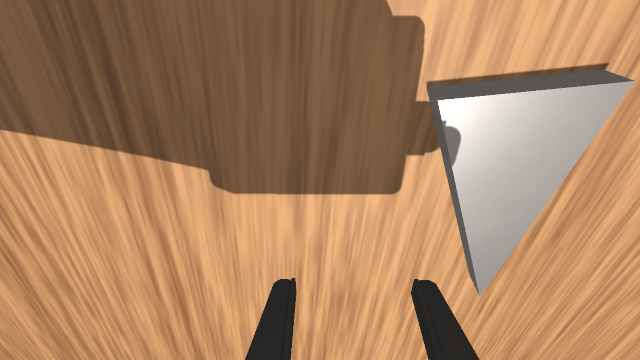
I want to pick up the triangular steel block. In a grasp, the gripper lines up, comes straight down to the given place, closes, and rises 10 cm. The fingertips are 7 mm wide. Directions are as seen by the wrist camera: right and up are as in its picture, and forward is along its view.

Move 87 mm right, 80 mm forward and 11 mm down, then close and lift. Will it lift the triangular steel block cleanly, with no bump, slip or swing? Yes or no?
No
